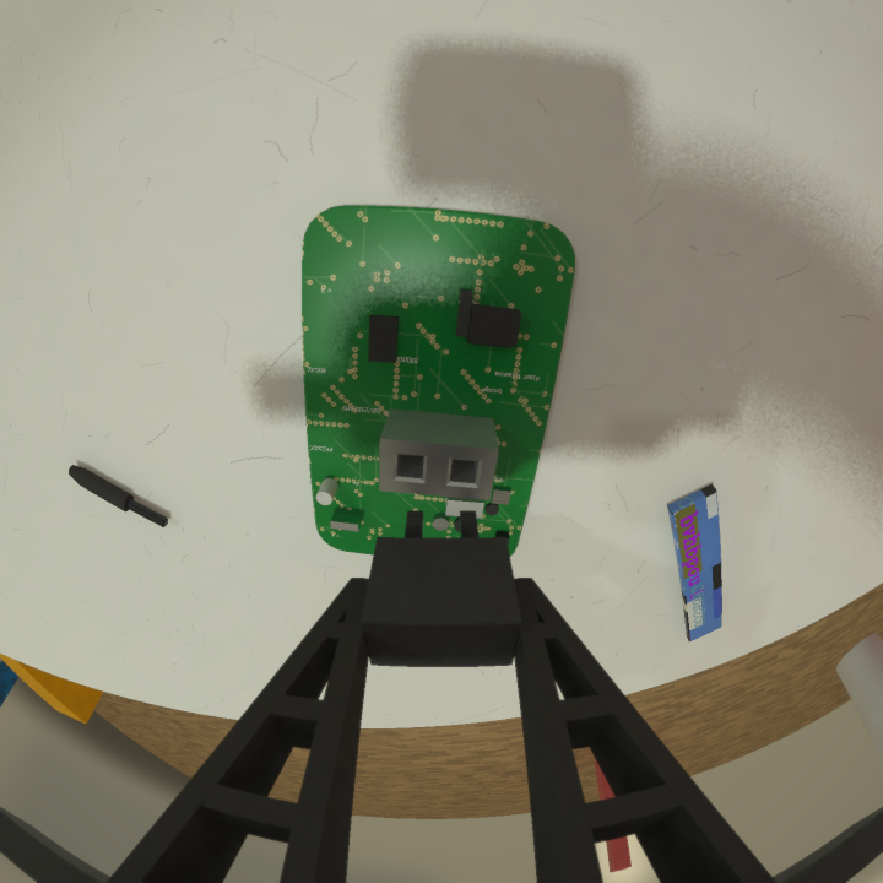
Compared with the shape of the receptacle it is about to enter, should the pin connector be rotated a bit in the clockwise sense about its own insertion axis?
Yes
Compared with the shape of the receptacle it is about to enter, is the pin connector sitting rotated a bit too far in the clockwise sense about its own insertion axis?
No
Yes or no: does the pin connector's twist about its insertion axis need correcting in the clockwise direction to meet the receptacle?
Yes
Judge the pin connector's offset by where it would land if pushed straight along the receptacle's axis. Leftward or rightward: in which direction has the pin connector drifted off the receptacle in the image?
Rightward
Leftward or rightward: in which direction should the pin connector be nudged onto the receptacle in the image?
Leftward
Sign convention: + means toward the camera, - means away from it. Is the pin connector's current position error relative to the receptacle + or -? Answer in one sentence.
The error is -.
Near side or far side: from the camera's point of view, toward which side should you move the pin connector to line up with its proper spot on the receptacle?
Near side
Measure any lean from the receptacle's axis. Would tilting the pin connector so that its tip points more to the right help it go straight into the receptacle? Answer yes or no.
yes
